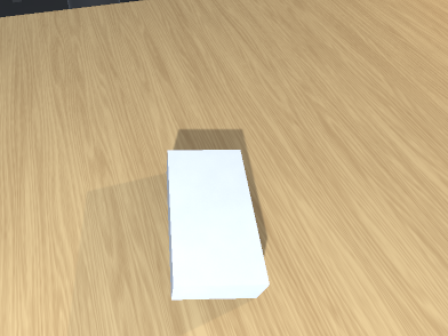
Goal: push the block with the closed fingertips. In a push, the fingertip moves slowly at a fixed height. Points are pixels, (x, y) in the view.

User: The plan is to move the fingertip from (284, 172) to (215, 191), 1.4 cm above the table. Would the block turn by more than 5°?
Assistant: Yes.

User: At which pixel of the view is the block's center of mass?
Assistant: (208, 218)

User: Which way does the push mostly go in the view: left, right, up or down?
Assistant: left
